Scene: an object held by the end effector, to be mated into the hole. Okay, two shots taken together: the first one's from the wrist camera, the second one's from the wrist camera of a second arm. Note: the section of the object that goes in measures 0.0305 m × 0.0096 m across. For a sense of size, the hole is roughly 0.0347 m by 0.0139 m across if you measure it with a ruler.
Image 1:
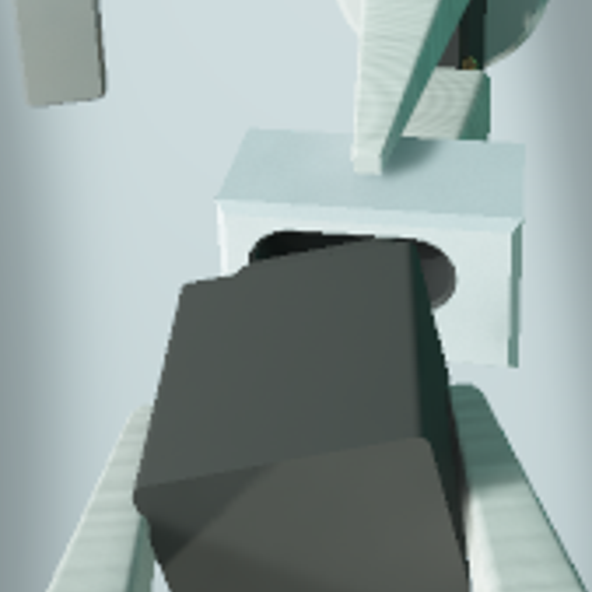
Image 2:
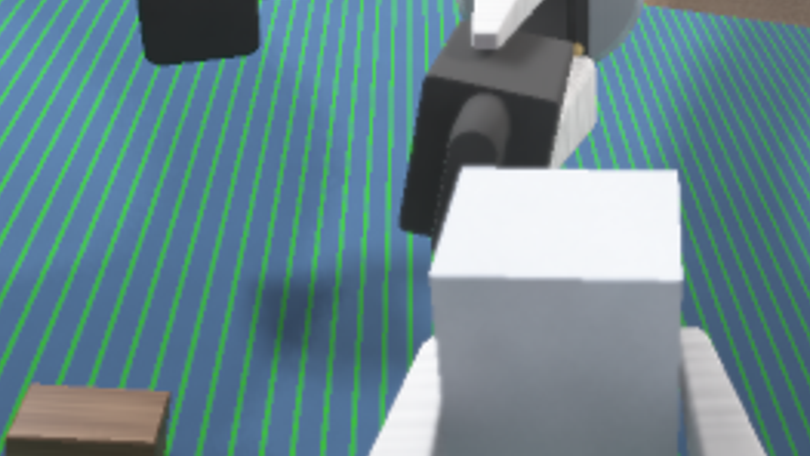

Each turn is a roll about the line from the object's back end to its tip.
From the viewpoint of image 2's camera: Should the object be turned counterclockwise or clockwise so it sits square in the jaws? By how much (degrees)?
counterclockwise, 12°

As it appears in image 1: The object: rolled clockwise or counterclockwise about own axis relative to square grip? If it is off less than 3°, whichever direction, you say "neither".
counterclockwise

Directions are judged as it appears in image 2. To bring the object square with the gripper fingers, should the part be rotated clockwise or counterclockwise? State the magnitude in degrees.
counterclockwise, 12°
